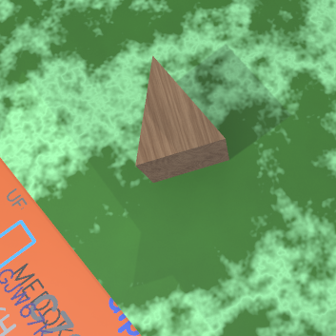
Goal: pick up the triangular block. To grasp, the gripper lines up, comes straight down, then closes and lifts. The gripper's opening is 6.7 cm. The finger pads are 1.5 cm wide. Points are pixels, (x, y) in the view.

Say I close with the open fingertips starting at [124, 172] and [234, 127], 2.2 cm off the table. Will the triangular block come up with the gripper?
Yes.
